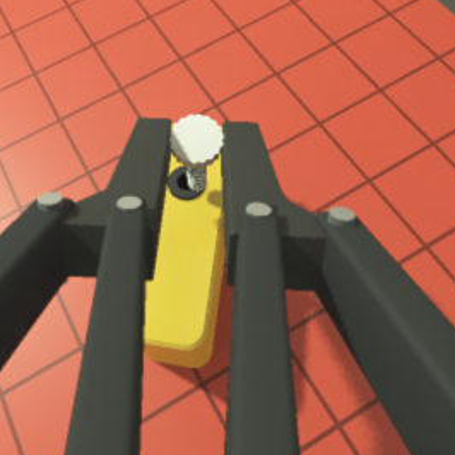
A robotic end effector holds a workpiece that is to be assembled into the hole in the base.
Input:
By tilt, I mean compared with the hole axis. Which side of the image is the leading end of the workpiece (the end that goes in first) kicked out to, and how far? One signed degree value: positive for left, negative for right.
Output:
2°

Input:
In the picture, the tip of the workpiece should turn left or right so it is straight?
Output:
right

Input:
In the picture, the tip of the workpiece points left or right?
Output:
left

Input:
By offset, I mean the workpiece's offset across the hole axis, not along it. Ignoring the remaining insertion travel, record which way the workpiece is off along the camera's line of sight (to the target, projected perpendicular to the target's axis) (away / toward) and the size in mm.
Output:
Toward, 3.6 mm

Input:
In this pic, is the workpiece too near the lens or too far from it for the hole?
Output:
Too near

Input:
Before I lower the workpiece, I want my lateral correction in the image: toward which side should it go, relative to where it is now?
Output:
The left.

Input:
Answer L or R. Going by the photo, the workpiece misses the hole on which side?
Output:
R

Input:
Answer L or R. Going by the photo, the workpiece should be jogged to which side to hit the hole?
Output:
L

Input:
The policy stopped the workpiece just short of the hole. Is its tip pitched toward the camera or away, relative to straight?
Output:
Its tip is pitched away from the camera.
